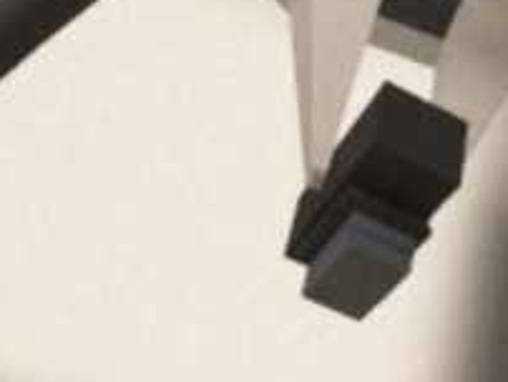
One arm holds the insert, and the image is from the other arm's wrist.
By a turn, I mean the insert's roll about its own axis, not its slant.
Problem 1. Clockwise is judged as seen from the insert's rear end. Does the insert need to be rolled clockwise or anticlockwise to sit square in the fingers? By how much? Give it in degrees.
clockwise, 11°

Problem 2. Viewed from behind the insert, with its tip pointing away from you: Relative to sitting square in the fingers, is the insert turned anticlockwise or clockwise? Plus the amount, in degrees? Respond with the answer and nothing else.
anticlockwise, 11°
